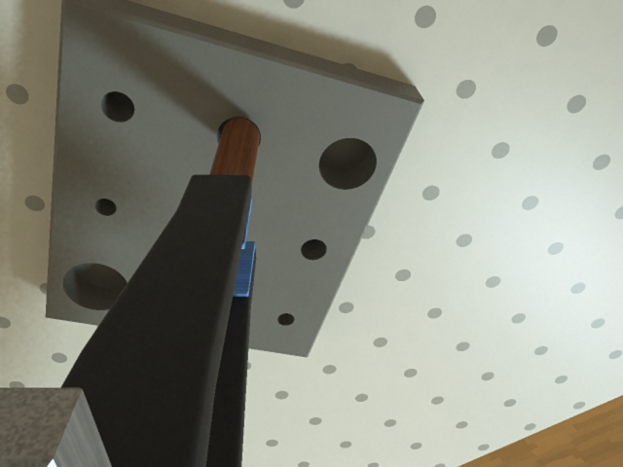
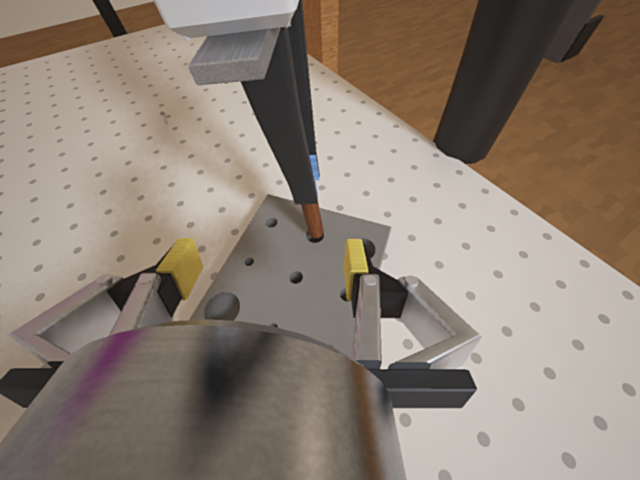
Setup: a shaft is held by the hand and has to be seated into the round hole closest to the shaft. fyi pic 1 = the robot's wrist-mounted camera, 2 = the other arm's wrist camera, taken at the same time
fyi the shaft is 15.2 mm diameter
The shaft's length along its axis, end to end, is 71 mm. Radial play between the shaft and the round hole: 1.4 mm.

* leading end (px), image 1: [241, 135]
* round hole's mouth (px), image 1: [238, 137]
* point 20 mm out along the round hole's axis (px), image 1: [237, 160]
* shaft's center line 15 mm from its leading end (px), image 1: [237, 152]
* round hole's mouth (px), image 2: [315, 235]
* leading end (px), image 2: [316, 231]
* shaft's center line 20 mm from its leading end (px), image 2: [313, 219]
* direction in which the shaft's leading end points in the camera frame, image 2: [0.12, 0.54, 0.84]
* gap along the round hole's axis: 3 mm
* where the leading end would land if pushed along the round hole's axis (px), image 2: [316, 233]
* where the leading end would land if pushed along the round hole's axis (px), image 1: [241, 132]
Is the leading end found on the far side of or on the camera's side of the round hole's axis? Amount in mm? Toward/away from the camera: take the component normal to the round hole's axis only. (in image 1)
2 mm to the camera's side
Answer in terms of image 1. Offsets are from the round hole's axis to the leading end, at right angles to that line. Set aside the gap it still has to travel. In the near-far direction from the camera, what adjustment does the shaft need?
Move it farther from the camera.
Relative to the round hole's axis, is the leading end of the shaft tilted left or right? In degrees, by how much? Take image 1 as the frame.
4.4° right
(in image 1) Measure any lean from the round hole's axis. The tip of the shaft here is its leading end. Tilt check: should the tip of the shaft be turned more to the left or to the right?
left
